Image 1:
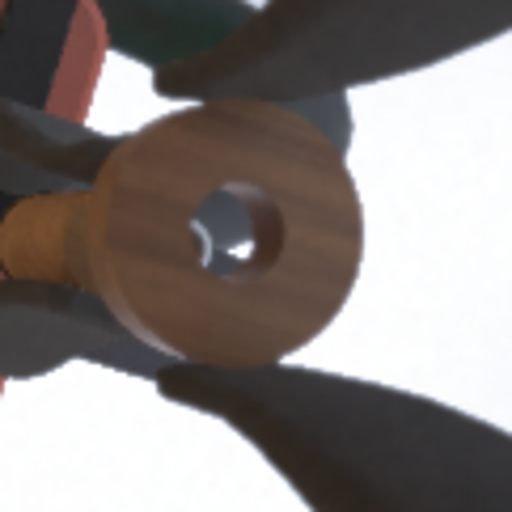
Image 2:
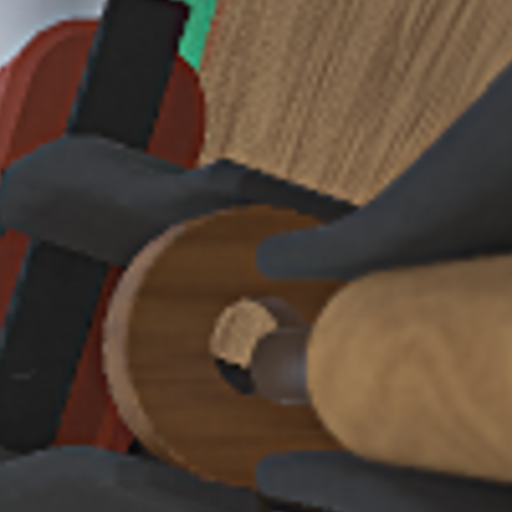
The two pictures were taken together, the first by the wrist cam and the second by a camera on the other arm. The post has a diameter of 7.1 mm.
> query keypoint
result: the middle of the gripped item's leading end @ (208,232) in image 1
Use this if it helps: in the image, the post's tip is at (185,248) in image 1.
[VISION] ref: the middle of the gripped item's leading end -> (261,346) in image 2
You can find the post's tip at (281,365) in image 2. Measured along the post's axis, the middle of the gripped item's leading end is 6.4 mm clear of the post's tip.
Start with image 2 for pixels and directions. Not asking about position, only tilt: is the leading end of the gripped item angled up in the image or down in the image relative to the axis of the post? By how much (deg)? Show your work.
Leading end at (261,346)
10 mm back along its center line: (229,347)
If it were straight, that would be at (229,347)
The difference has a component of 0.0 px down in the image
At about 9.74 px/mm, that's 0.0 / 9.74 = 0.0 mm
Its tail end leans asin(0.0 / 10) = 0° that way
=> 0 deg
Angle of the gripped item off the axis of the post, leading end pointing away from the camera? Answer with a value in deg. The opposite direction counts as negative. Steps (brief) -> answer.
Leading end at (261,346)
10 mm back along its center line: (229,347)
If it were straight, that would be at (229,347)
The difference has a component of 0.0 px closer to the camera
At about 9.38 px/mm, that's 0.0 / 9.38 = 0.0 mm
Its tail end leans asin(0.0 / 10) = 0° that way
=> 0
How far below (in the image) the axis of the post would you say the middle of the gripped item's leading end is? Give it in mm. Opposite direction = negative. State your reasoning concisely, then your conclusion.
Leading end at (261,346), post at (281,365)
Gap along the axis ≈ 6.4 mm
Pushed straight on, it lands at (285,346)
Its miss has a component of 19.1 px up in the image
Scale that way ≈ 10.75 px/mm
Offset = 19.1 / 10.75 = 1.8 mm
=> -1.8
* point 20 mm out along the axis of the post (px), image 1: (258,251)
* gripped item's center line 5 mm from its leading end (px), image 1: (226,232)
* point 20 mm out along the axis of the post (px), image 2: (215,364)
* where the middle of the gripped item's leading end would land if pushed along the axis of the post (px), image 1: (187,232)
